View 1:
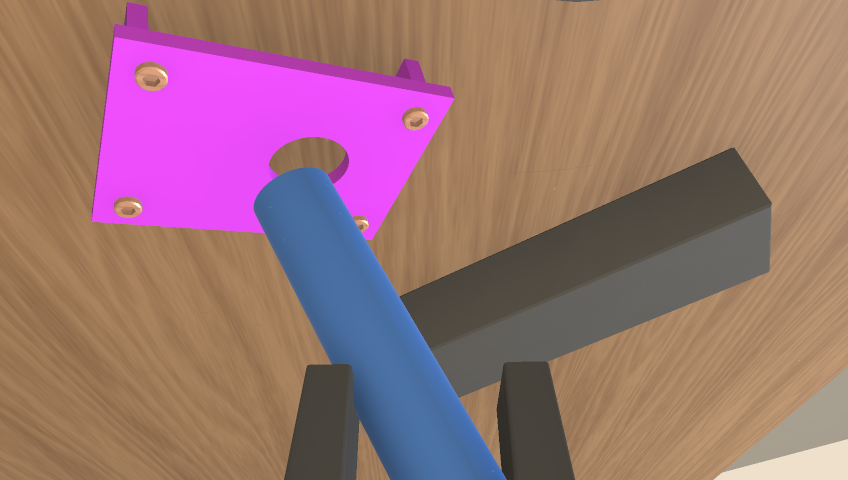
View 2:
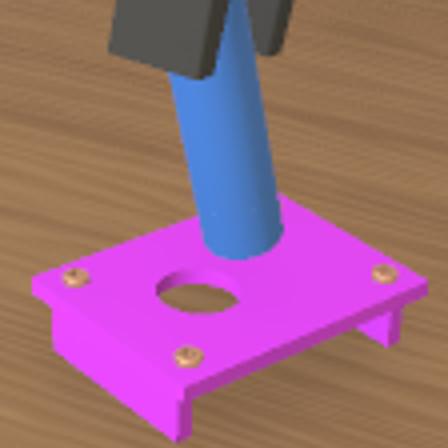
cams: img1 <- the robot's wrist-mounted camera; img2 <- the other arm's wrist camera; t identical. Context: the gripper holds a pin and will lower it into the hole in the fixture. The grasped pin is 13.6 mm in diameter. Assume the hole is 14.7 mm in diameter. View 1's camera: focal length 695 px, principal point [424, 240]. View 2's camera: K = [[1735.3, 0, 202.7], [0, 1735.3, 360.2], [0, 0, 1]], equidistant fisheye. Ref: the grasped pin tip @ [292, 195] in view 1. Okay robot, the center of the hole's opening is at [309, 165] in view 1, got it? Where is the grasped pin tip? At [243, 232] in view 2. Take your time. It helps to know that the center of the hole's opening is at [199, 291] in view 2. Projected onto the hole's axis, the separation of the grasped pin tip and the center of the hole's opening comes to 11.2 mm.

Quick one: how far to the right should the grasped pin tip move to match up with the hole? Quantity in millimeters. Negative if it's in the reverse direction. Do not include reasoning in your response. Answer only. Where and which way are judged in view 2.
-6.9
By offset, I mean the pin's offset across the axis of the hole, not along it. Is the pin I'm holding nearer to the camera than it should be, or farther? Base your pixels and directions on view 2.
It's farther than it should be.
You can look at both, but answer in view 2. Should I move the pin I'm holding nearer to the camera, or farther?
I should move it nearer.
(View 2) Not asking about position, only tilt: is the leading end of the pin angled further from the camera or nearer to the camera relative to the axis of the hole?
further
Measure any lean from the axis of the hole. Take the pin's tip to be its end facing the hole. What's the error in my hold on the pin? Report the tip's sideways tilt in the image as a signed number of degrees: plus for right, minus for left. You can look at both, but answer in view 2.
11°
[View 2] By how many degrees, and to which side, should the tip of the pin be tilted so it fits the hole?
11° to the left
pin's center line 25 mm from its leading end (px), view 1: [359, 318]
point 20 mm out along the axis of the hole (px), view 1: [327, 254]
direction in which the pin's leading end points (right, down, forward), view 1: [-0.48, -0.76, 0.43]
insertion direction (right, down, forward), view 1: [-0.24, -0.80, 0.56]
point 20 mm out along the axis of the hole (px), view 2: [203, 186]
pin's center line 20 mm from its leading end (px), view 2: [225, 138]
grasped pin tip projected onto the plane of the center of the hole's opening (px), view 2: [239, 290]
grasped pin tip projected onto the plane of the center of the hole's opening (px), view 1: [283, 147]
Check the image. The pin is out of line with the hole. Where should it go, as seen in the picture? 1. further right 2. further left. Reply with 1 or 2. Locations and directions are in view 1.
1
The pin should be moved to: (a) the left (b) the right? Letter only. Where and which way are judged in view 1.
b
